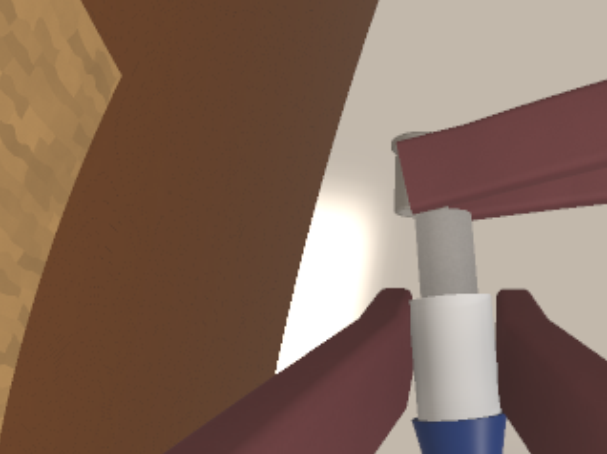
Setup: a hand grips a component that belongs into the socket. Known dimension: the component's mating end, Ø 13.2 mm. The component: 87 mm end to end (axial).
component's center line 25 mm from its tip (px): (451, 322)
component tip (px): (443, 215)
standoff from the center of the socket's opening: 12 mm
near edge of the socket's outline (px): (420, 207)
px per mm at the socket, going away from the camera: 0.7
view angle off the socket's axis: 77 degrees
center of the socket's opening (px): (421, 212)
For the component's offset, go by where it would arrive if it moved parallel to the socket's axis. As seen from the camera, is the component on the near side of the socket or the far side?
near
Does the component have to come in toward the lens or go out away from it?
out
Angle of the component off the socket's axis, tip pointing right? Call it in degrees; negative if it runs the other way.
-5
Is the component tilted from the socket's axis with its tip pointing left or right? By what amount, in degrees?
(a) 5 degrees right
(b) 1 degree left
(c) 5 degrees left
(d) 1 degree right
c
